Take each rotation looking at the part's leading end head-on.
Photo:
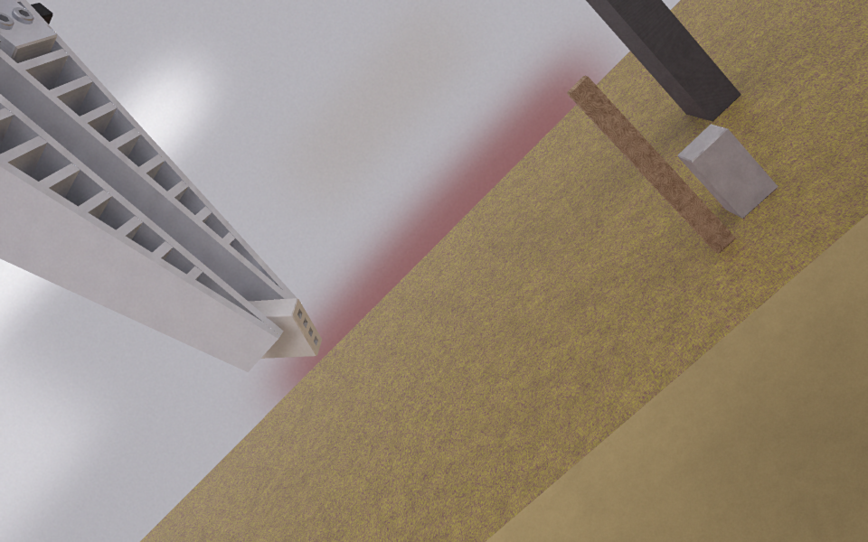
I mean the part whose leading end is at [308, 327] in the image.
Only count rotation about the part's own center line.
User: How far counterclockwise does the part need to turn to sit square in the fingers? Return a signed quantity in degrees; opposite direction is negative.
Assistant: -18

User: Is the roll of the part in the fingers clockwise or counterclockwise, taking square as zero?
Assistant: counterclockwise
